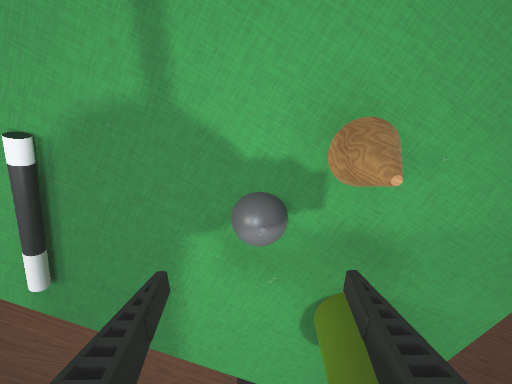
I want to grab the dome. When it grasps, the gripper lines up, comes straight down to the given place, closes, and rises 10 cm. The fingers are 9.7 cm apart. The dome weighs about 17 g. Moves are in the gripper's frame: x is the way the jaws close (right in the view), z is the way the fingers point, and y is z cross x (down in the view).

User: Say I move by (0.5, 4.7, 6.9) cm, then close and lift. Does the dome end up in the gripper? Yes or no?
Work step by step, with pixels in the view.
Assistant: Open fingertips: (206, 264) and (319, 264)
Their height above the table: 1.2 cm
Way in: clear.
Between the pads: nothing. They close 1.2 cm to the side of it.
Answer: No

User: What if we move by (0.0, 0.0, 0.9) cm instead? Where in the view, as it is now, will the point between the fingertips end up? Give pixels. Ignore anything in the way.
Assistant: (256, 270)

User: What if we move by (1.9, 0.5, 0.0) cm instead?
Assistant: (291, 286)
